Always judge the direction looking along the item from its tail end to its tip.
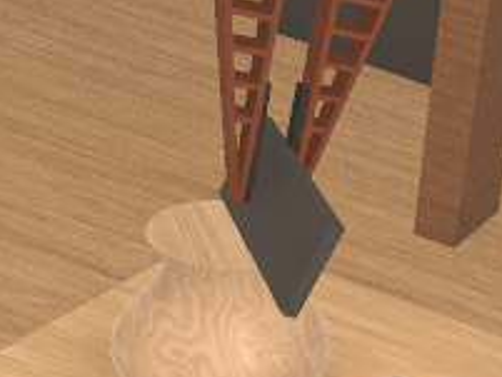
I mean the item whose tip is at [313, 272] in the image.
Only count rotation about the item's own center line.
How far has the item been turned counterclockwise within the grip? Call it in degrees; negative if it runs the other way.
15
